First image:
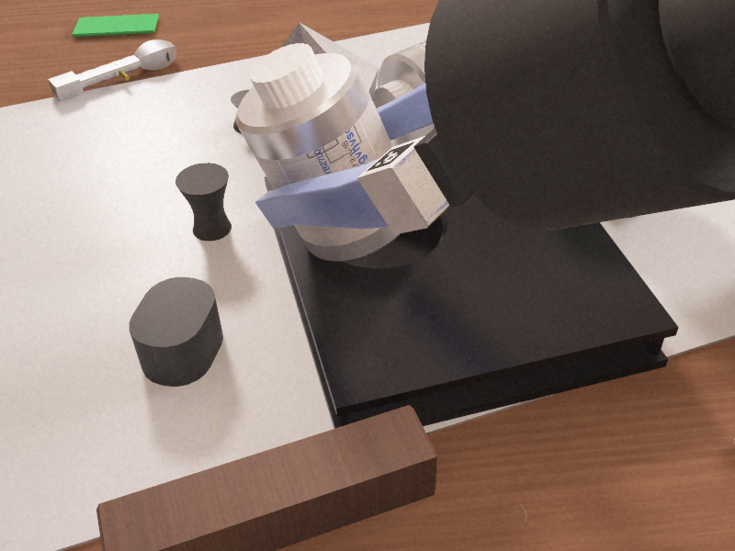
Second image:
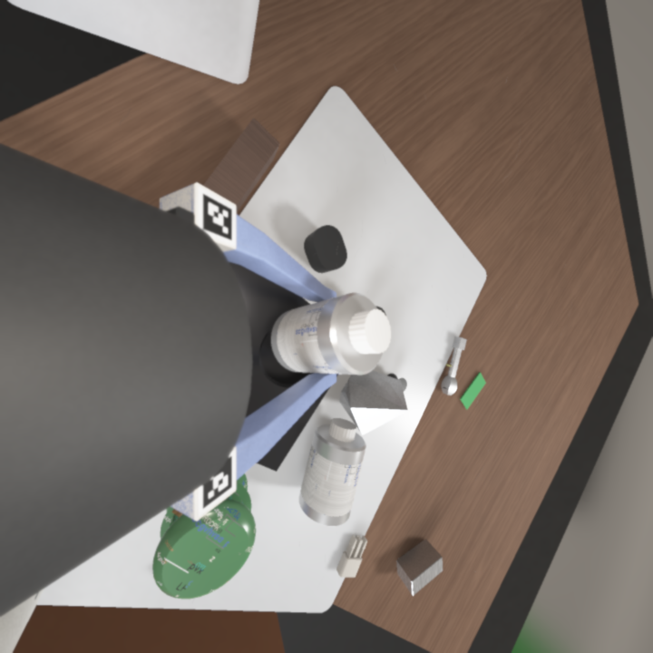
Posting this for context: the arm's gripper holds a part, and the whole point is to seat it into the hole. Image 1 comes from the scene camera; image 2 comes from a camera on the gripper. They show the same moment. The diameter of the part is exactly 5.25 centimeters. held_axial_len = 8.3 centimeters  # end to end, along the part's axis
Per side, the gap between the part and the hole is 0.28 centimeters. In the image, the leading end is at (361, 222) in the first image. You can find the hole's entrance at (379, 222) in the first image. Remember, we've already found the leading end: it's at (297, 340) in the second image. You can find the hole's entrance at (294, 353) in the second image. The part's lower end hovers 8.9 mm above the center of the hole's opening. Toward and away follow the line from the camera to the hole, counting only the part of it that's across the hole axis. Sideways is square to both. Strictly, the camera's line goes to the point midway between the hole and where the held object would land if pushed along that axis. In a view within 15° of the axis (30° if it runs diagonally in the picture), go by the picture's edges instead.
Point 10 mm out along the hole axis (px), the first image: (379, 205)
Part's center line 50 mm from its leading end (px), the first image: (315, 131)
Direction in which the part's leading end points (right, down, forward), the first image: [0.37, 0.70, 0.61]
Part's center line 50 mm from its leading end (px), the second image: (339, 335)
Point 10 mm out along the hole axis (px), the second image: (298, 355)
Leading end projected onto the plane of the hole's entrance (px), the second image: (294, 339)
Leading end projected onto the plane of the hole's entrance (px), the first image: (362, 237)
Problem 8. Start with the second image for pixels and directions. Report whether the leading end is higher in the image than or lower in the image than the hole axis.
Higher
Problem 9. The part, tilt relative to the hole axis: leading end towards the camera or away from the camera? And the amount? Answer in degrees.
Towards, 10°
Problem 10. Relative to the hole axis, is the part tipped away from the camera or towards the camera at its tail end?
Away
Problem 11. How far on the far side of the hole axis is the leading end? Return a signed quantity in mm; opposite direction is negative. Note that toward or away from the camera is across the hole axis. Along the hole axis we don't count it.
-6.5
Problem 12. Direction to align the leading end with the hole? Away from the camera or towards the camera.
Away
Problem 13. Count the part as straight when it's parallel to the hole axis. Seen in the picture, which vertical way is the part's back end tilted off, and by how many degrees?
Up, 18°
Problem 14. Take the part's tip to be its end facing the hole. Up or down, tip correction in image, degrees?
Up 18°
